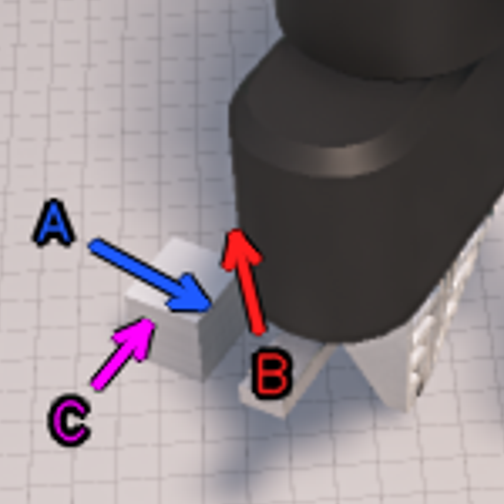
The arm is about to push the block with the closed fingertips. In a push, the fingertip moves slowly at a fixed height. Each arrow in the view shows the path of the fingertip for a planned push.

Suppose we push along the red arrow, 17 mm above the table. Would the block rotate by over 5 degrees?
Yes
